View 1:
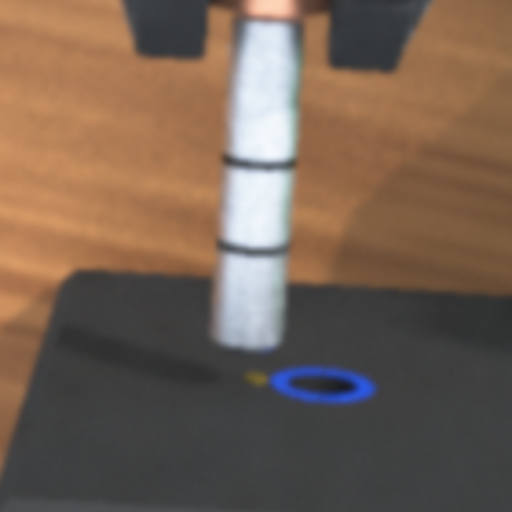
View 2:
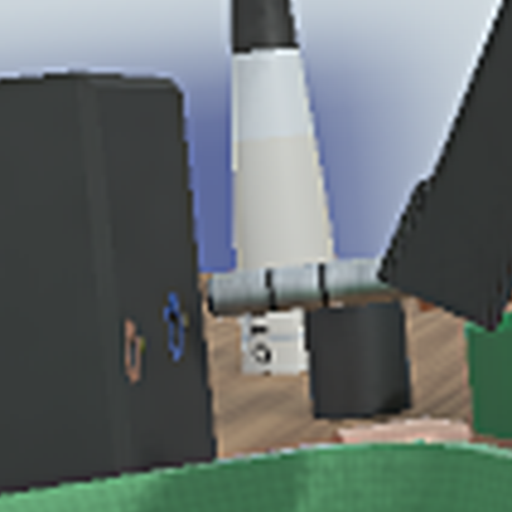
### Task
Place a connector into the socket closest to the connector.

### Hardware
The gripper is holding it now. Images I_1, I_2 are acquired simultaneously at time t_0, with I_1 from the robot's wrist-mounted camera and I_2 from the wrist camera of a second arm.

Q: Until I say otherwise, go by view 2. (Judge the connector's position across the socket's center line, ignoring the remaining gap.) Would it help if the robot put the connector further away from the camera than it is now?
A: No

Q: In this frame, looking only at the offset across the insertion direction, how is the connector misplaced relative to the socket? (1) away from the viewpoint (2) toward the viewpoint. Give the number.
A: 1

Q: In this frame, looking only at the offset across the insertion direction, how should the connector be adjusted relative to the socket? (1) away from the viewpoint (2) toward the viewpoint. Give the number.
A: 2

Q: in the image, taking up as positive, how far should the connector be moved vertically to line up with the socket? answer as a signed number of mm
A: -3.7 mm

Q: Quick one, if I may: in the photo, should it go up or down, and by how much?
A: Down, 3.7 mm
